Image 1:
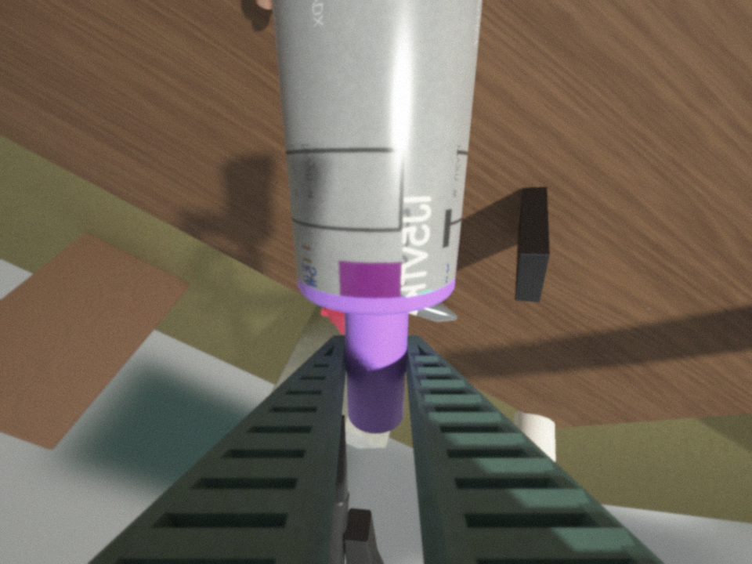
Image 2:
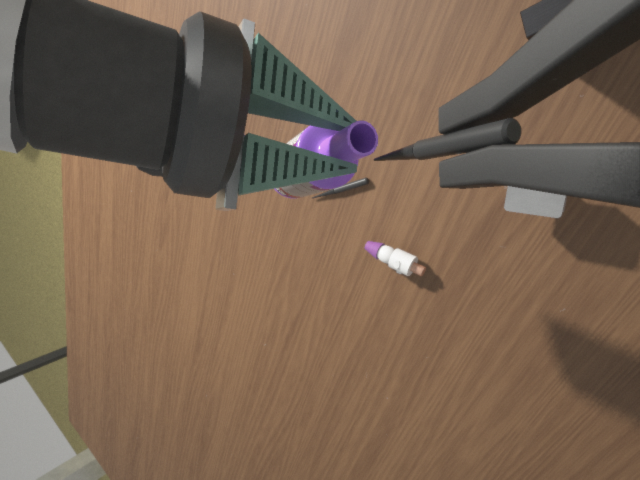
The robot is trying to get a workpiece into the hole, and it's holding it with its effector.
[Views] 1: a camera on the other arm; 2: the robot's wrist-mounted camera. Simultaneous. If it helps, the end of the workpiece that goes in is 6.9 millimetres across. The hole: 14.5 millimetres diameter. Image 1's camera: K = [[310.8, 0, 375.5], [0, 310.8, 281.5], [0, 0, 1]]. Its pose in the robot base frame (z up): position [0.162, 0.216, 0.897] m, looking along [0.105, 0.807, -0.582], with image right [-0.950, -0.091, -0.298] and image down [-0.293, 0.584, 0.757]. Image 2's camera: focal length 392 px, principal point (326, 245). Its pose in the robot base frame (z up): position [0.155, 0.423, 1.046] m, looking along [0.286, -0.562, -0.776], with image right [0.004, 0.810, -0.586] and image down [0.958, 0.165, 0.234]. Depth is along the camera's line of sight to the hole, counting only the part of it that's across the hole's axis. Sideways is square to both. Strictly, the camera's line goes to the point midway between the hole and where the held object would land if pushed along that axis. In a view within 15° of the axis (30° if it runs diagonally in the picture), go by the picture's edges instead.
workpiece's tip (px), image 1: (343, 416)
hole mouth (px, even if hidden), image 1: (375, 412)
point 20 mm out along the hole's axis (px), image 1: (375, 458)
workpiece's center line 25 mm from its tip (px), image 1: (340, 470)
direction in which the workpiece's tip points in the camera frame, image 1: [0.08, -0.93, -0.35]
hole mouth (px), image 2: (363, 138)
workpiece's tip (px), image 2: (374, 159)
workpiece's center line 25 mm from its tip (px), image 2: (402, 154)
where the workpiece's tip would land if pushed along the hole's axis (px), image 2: (368, 161)
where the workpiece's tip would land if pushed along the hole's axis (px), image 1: (342, 402)
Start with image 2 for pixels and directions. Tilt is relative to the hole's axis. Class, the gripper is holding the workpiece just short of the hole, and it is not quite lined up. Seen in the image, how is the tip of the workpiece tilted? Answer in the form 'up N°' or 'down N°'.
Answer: up 4°
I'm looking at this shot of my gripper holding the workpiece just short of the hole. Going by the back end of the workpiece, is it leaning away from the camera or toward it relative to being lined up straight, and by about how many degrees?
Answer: Toward the camera, 2°
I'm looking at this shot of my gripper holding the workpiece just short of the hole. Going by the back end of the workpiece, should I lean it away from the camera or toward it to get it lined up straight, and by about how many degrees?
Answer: Away from the camera, 2°
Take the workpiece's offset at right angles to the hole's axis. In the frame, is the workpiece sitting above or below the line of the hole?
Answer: Below
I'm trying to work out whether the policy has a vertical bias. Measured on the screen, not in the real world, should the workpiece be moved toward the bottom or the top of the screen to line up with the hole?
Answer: Top
